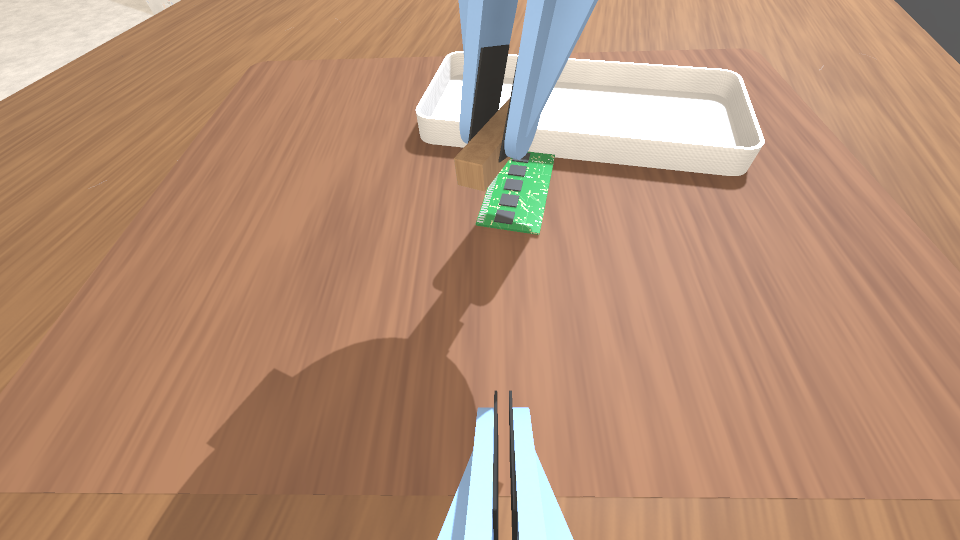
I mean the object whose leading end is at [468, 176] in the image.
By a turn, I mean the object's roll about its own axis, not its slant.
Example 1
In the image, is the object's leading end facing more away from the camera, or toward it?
toward
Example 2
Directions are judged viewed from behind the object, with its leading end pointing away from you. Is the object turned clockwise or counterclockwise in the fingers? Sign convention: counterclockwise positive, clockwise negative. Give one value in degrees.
-6
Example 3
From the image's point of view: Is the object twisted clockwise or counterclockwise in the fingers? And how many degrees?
counterclockwise, 6 deg
